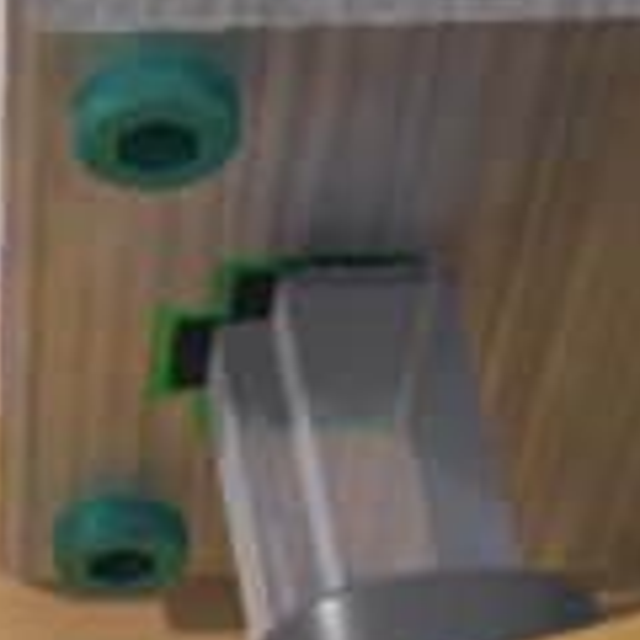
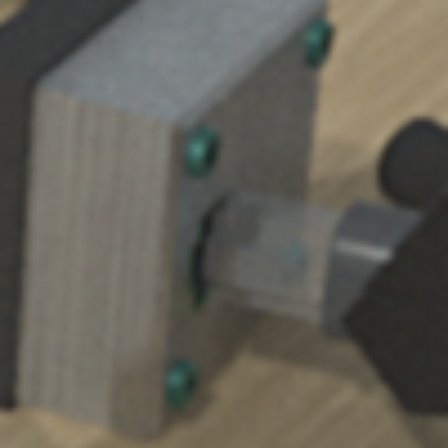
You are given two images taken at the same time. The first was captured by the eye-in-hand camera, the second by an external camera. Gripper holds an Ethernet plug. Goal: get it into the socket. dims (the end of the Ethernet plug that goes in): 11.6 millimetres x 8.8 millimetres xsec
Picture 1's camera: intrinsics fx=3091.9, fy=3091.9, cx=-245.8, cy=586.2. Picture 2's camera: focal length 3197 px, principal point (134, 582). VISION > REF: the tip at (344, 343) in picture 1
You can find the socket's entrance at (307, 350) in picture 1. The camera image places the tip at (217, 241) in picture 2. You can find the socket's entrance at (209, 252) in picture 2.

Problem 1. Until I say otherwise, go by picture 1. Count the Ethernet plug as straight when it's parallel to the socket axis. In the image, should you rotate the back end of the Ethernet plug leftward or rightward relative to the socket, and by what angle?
Leftward, 5.4°
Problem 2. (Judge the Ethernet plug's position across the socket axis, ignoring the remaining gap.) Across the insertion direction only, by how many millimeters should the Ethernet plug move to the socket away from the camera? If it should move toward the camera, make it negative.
+0.9 mm
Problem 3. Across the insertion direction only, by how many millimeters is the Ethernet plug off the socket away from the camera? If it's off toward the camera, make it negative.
-0.9 mm
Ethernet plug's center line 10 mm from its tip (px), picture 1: (389, 555)
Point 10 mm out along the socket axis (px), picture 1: (325, 561)
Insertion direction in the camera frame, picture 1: [0.01, -0.87, 0.49]
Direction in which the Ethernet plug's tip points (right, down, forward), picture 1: [-0.08, -0.87, 0.49]
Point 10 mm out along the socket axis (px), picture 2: (286, 274)
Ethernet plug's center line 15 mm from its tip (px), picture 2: (337, 268)
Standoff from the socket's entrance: 0.4 mm
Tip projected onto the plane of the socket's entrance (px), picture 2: (214, 240)
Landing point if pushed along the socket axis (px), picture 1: (343, 334)
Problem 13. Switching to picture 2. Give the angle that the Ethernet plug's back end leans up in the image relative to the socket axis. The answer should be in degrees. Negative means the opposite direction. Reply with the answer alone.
2.6
